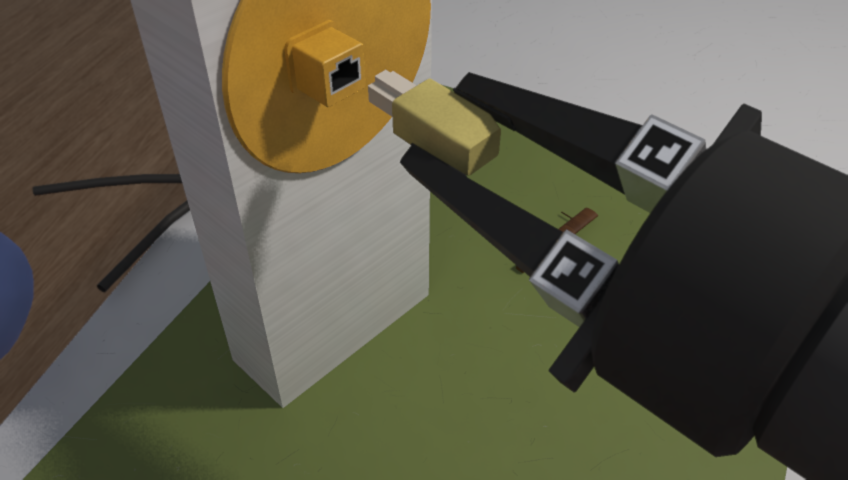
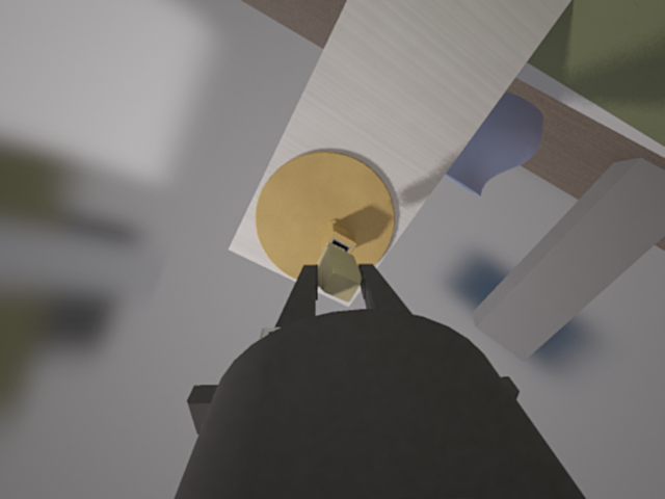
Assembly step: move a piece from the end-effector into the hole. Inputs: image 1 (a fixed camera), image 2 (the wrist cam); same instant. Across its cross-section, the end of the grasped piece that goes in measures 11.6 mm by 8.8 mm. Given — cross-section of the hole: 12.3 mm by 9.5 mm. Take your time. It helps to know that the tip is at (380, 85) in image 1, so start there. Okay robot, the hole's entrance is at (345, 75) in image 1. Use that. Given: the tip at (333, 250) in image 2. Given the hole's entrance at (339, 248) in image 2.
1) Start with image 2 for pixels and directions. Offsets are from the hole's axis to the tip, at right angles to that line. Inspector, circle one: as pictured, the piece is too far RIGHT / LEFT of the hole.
Left
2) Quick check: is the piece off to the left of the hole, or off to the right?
It's off to the left.
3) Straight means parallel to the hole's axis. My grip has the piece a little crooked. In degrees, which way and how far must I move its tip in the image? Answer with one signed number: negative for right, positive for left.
-2°
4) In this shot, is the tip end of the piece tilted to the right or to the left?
It's tilted to the left.
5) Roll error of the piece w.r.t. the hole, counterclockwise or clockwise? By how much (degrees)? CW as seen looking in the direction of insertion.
Counterclockwise, 3°
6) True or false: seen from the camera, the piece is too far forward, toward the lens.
True
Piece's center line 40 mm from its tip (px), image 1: (466, 140)
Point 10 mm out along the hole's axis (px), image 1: (365, 87)
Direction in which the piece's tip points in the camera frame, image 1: [-0.70, -0.53, 0.48]
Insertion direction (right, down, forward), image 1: [-0.71, -0.49, 0.50]
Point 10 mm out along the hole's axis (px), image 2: (339, 254)
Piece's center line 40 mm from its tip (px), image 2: (339, 280)
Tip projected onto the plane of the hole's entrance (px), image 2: (332, 242)
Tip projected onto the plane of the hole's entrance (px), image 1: (357, 72)
